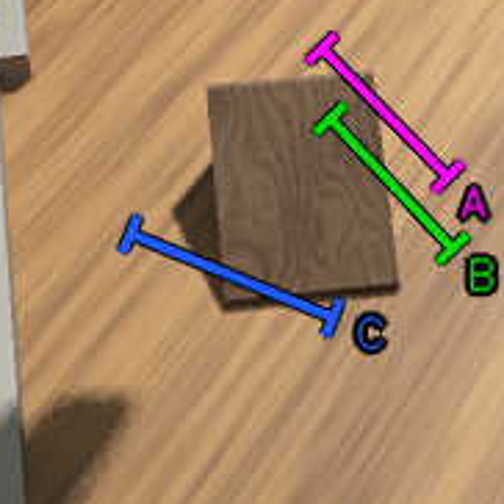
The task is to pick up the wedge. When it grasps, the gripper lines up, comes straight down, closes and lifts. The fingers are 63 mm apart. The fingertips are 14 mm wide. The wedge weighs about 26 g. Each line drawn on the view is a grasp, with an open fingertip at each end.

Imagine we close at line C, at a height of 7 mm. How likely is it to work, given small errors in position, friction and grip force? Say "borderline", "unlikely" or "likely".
unlikely
